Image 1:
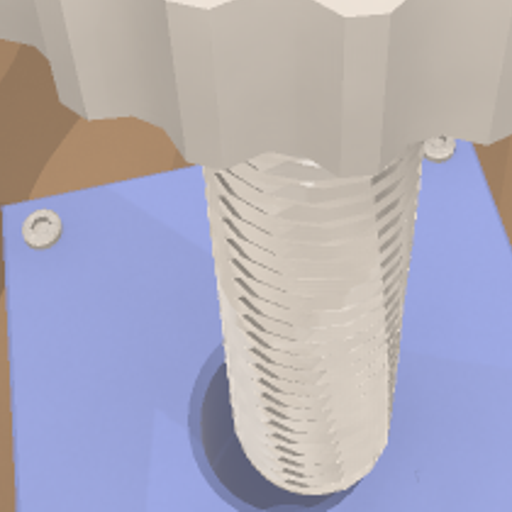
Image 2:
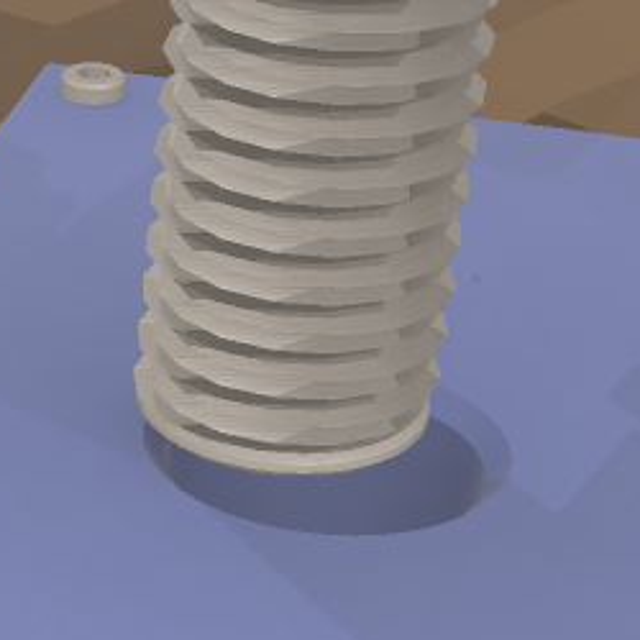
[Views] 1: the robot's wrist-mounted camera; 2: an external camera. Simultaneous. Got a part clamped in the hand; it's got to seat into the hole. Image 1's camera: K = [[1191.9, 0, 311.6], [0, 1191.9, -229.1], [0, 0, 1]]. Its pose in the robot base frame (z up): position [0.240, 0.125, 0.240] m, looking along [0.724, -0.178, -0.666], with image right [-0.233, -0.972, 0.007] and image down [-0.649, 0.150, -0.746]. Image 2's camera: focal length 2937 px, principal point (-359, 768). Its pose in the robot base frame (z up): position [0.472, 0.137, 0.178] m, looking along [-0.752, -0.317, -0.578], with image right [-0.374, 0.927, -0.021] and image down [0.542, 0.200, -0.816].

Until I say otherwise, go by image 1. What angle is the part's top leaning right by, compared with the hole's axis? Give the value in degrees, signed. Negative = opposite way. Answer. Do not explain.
0

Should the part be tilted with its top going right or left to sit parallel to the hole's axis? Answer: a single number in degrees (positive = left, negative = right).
0

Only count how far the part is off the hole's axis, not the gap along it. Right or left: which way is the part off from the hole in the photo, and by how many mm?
Right, 3.5 mm

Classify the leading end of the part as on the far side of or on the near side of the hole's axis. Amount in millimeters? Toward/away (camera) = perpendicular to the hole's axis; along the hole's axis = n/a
0.2 mm to the near side
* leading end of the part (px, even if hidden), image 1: (312, 410)
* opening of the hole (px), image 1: (284, 413)
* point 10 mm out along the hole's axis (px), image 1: (283, 380)
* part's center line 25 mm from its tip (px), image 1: (312, 322)
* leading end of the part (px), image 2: (280, 408)
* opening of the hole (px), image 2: (325, 442)
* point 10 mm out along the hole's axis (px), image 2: (343, 306)
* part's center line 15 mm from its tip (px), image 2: (307, 200)
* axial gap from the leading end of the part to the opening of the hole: 1.5 mm
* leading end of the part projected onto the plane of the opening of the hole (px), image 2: (278, 428)
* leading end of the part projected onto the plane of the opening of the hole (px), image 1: (312, 414)
